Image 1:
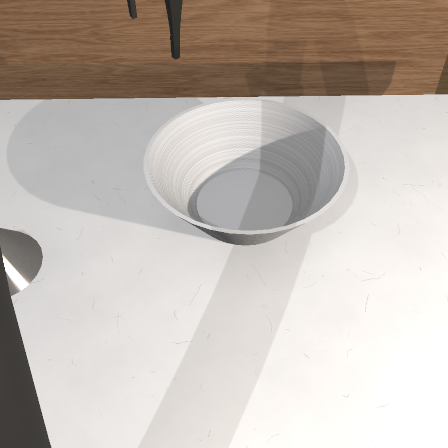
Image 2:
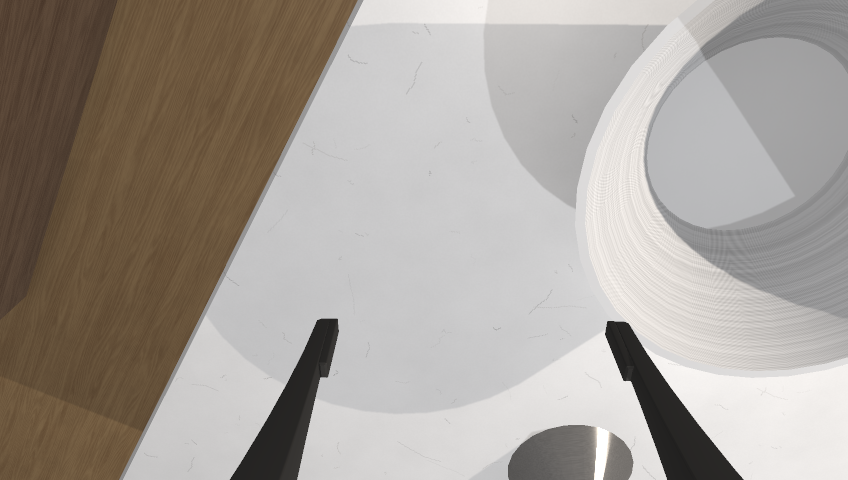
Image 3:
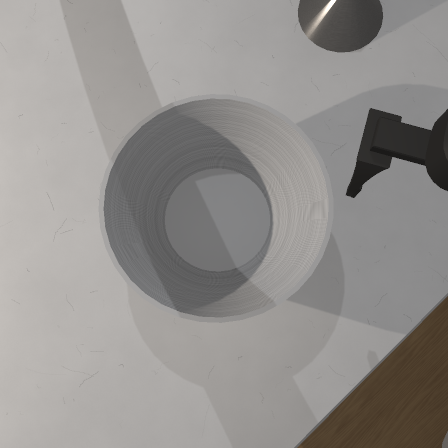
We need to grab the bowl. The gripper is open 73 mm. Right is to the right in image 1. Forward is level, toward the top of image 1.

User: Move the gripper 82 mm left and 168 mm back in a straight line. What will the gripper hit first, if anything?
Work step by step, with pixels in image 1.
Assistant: Path of the gripper's tip: [153, 36] to [2, 172]
Height above the table: 109 mm to 109 mm
Nothing is in the way.
Answer: Nothing
